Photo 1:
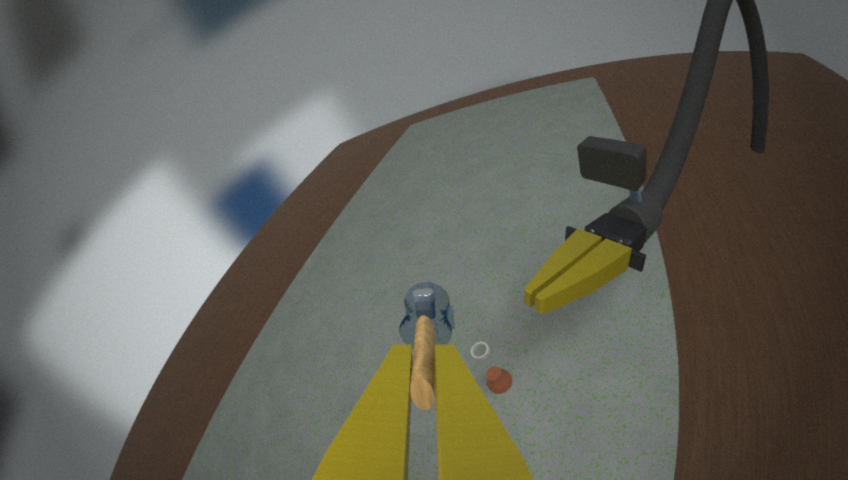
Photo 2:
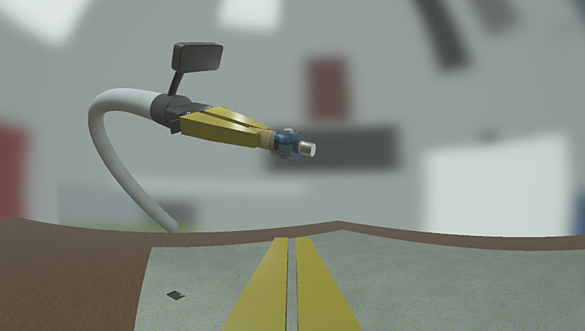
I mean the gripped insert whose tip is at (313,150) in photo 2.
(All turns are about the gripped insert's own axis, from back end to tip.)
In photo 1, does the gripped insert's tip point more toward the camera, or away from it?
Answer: Away
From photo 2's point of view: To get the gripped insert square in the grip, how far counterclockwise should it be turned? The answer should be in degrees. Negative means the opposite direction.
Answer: 7
